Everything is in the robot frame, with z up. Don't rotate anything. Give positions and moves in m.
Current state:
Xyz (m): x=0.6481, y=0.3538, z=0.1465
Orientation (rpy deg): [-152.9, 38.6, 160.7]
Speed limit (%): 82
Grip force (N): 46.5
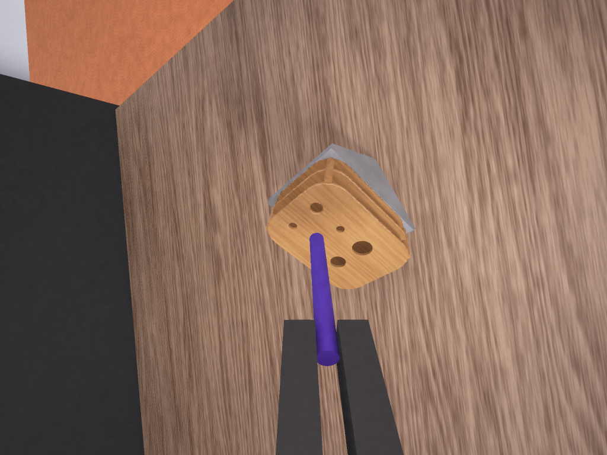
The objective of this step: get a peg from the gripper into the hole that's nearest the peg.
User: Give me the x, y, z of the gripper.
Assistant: x=0.6481, y=0.3538, z=0.1465
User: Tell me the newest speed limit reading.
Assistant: 82%
